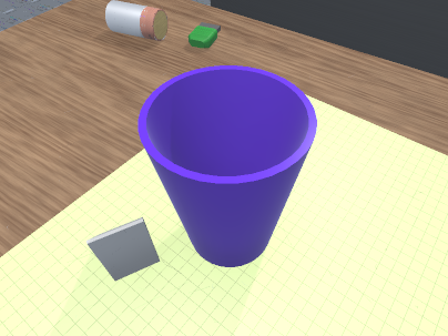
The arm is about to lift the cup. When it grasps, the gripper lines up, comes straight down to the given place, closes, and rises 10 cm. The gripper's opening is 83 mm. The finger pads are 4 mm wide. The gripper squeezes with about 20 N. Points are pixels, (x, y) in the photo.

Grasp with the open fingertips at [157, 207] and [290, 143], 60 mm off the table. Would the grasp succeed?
Yes
